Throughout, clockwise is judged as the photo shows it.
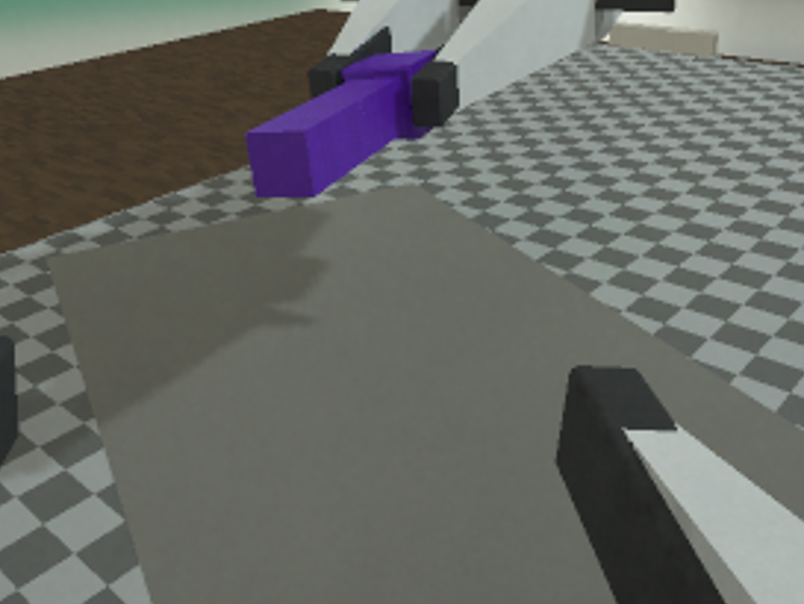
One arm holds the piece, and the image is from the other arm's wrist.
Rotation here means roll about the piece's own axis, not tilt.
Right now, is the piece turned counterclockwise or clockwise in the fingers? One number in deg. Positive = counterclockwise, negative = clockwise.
7

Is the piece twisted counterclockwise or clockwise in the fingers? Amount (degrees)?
counterclockwise, 7°
